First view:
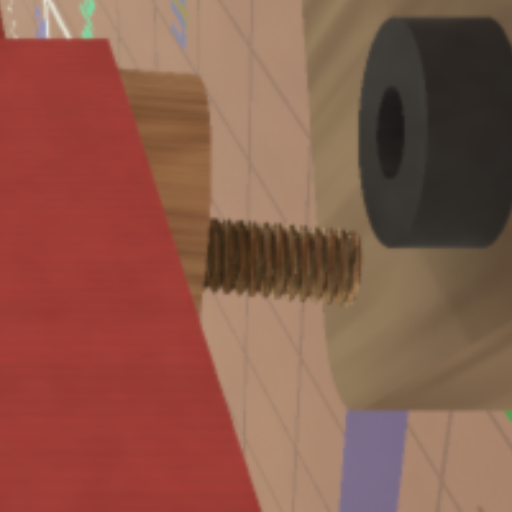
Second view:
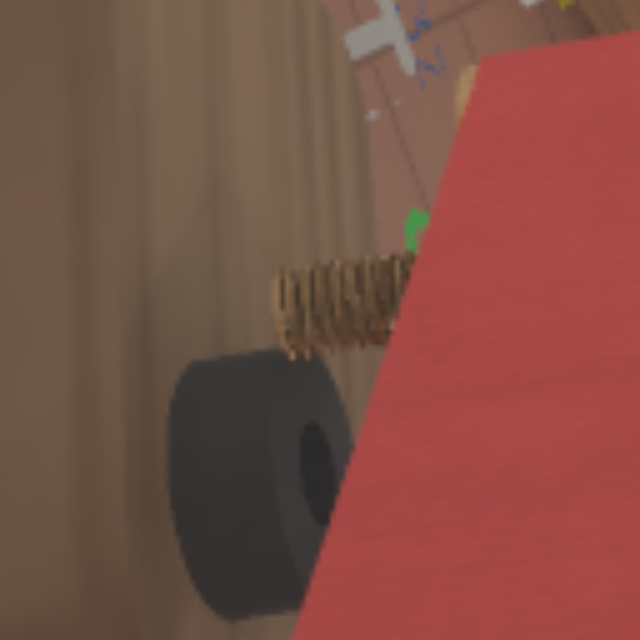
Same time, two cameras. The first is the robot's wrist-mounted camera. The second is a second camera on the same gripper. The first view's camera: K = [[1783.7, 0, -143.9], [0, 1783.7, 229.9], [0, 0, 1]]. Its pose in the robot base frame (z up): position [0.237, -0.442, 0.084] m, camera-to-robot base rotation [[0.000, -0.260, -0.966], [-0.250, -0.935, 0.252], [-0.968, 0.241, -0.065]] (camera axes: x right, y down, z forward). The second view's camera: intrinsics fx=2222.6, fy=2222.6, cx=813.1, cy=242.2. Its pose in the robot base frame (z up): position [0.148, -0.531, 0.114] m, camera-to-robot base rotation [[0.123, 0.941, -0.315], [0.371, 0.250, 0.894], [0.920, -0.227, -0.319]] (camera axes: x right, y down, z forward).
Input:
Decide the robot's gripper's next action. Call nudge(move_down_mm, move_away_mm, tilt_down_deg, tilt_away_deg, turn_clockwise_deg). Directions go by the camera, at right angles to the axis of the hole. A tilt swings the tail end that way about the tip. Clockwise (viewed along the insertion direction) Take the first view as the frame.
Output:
nudge(-10.1, -5.7, 5, -2, 0)
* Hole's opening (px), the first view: (390, 132)
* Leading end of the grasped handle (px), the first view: (352, 268)
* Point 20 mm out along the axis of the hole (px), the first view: (116, 132)
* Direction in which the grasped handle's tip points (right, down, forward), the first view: [1.00, 0.09, -0.03]
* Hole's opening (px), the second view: (318, 474)
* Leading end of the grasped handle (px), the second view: (284, 314)
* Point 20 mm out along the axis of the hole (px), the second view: (623, 427)
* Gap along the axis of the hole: 1.2 mm
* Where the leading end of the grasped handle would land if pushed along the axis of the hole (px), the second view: (266, 317)
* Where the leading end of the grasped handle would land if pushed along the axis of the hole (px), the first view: (367, 268)
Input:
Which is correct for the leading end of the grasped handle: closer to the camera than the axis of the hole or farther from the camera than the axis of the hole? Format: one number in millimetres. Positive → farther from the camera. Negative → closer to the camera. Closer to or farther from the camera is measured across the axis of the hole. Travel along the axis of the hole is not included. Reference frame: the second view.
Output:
-5.4
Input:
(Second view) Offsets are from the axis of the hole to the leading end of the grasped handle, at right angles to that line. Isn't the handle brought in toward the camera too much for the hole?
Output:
Yes
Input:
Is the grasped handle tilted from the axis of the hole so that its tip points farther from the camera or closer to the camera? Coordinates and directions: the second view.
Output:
Closer
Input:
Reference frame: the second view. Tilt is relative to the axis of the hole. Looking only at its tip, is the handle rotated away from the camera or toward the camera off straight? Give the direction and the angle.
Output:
Toward the camera, 5°
